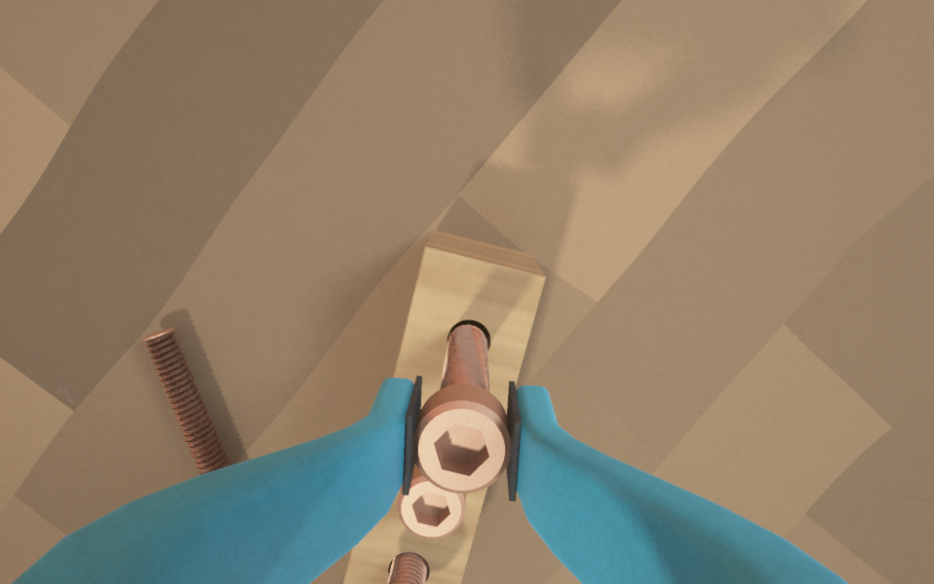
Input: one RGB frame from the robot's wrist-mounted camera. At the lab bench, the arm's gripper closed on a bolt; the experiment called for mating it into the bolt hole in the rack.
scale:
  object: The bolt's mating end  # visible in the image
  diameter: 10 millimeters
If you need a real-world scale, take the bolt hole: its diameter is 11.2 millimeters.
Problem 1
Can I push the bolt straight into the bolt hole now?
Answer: Yes. It's lined up and straight, so slide it straight in.
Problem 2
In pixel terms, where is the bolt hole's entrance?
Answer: (468, 341)
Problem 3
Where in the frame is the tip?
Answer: (467, 343)
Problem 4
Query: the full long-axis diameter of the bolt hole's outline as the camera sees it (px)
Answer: 44
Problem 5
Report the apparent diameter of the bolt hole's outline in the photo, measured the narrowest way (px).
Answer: 43
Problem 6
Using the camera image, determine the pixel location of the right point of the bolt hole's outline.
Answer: (491, 341)
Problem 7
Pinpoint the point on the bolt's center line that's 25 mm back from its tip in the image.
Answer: (466, 372)
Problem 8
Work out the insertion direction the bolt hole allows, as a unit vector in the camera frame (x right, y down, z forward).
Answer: [0.01, -0.18, 0.98]
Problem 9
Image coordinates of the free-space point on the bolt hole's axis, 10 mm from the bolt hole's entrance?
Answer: (468, 351)
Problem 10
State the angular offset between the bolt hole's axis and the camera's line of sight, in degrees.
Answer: 14.3
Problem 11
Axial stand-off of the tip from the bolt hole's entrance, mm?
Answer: Hard to tell when looking along the axis: about 0 to 17 mm. A look from the side would help.
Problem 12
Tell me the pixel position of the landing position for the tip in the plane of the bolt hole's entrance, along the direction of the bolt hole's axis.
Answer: (467, 341)
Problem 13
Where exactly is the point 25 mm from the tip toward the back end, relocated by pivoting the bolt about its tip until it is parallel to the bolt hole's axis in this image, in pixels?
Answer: (466, 372)
